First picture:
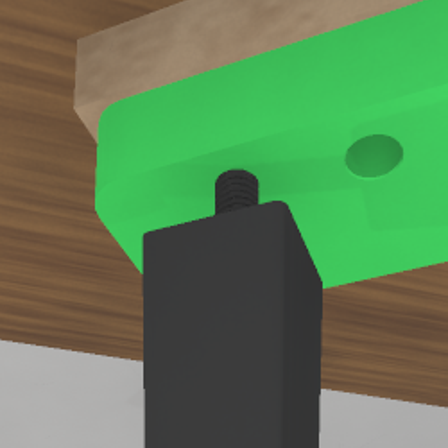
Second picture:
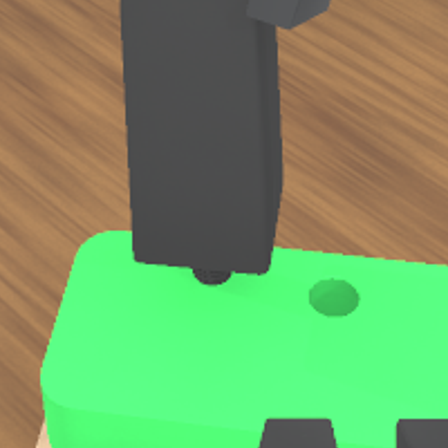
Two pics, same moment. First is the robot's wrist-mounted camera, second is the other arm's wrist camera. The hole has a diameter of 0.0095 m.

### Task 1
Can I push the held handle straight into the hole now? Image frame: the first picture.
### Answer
Not yet. Swing the held handle's back end 2.0 degrees closer to the camera, pivoting on its tip. Move the held handle 24 mm right and 3 mm closer to the camera. Then guide it straight in.
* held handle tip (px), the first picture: (237, 183)
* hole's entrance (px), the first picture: (373, 158)
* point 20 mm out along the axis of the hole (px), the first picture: (378, 261)
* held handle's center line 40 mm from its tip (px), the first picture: (235, 394)
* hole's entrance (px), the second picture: (333, 296)
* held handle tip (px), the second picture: (212, 270)
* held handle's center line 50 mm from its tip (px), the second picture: (203, 80)
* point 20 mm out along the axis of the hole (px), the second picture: (338, 223)
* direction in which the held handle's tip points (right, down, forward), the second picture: [0.03, 0.77, 0.64]
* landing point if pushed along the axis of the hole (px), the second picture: (212, 271)
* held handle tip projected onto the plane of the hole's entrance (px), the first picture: (237, 182)
